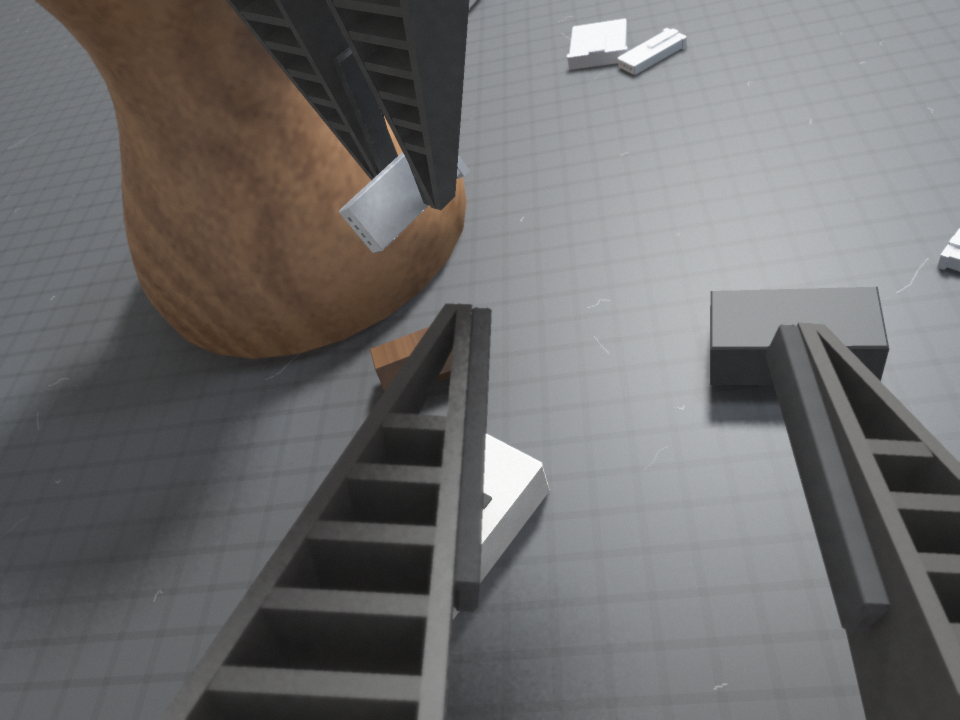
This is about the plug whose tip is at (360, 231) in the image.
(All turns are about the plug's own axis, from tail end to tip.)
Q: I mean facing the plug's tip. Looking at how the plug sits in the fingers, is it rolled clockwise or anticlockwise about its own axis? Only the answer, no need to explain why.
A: Anticlockwise

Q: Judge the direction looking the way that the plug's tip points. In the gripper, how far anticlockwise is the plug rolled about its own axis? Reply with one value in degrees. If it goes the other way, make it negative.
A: -30

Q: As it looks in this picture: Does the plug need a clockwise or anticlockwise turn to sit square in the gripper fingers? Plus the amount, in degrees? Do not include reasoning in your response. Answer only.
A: 30 deg clockwise

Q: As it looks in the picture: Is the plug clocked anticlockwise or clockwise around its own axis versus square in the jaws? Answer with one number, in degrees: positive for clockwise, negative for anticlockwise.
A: -30
